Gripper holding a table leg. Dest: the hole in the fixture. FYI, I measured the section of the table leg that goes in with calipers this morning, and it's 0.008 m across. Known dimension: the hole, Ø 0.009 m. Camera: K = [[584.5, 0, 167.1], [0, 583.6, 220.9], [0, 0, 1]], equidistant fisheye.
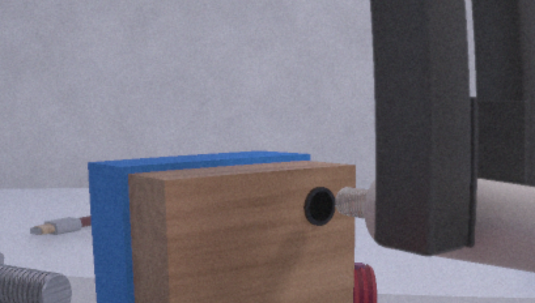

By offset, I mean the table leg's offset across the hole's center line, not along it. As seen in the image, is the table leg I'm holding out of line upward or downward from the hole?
upward
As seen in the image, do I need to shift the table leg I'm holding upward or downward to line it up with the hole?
downward
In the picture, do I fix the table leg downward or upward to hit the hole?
Fix it downward in the picture.
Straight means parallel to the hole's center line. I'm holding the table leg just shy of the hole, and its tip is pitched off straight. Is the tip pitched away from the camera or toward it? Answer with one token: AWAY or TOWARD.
AWAY
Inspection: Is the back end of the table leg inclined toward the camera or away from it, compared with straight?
The back end is inclined 7° toward the camera.
